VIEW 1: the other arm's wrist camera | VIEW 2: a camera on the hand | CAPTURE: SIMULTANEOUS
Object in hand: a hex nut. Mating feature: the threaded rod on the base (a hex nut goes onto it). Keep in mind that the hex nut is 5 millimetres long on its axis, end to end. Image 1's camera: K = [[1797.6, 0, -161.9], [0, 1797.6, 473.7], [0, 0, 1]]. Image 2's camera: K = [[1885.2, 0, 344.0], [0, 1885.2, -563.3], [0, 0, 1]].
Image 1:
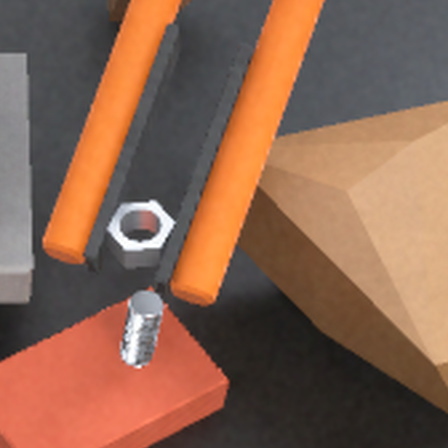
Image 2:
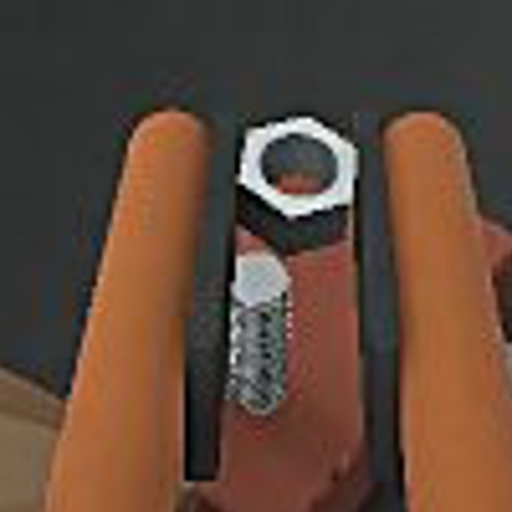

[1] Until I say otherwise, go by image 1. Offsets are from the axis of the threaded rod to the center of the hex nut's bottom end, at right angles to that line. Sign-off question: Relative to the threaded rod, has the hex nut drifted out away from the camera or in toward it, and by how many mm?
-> Out away from the camera, 3 mm
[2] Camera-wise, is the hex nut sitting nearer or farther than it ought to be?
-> farther
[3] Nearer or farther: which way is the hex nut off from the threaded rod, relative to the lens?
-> Farther
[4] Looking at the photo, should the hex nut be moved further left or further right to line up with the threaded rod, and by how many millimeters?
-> Further right, 3 mm
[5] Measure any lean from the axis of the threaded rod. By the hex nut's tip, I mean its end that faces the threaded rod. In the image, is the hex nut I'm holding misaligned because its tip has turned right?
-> Yes
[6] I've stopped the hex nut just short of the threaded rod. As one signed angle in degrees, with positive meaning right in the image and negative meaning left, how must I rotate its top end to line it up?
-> 6.1°
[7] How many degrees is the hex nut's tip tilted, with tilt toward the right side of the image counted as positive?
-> 6.1°
